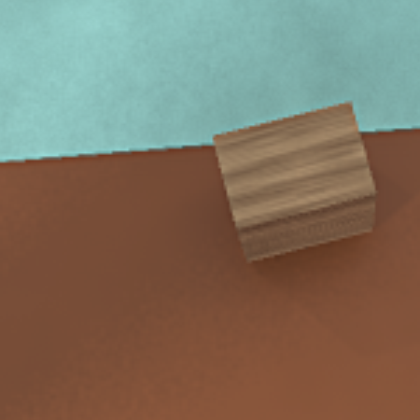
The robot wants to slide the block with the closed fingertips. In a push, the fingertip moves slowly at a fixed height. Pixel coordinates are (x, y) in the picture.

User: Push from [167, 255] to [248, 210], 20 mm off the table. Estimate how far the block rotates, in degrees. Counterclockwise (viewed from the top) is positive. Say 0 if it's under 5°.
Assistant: 0
